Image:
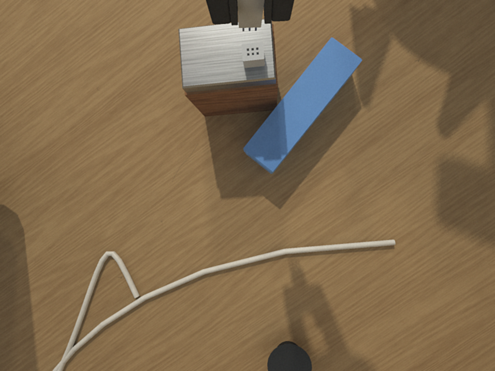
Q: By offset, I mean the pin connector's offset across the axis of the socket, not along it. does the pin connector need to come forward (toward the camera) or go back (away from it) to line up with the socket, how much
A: back, 7.8 mm
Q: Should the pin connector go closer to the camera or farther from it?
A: Farther
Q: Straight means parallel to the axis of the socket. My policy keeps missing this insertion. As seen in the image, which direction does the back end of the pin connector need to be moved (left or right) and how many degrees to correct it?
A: Left, 4 degrees
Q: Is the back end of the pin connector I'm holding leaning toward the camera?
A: Yes.
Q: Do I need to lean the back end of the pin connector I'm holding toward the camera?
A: No.
